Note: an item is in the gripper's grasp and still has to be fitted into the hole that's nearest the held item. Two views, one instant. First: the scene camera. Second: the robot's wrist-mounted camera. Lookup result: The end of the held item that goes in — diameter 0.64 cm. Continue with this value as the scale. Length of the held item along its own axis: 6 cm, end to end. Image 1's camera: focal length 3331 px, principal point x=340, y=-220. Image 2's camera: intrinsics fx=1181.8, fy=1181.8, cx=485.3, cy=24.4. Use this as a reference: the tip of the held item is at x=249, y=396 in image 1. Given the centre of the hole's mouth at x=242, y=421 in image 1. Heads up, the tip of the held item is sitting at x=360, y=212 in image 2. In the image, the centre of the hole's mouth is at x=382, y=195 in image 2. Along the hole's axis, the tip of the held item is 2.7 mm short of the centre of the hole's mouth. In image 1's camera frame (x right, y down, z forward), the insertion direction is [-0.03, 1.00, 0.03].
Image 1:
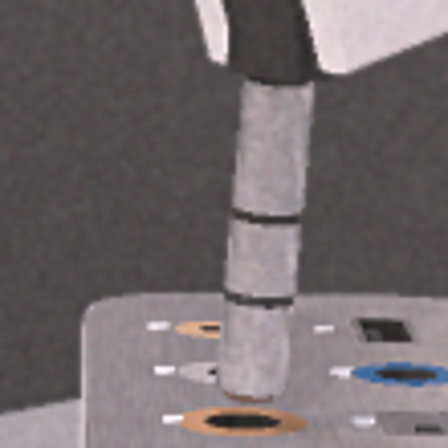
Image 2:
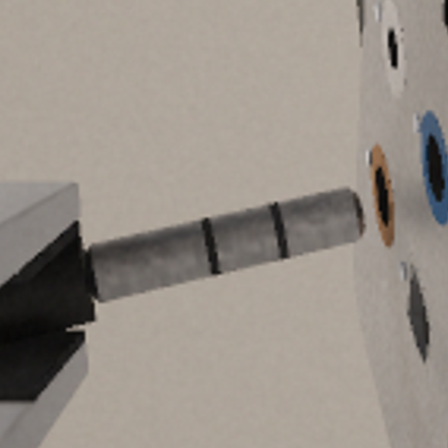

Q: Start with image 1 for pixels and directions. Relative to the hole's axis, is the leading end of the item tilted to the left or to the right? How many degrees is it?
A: 4° left

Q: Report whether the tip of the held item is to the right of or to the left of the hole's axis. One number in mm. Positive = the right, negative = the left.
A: 0.6

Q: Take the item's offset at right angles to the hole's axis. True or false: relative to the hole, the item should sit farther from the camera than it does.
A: True

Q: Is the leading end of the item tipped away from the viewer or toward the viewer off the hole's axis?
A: away

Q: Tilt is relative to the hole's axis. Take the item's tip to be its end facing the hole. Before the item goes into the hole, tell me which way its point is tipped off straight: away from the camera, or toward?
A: Away
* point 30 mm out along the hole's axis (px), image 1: x=251, y=94
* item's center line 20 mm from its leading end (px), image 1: x=269, y=180
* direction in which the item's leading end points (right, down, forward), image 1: [-0.10, 0.99, 0.08]
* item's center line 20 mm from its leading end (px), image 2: x=182, y=253
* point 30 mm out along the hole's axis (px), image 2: x=107, y=234
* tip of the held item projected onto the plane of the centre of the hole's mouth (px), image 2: x=382, y=208
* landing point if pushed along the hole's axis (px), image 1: x=248, y=426
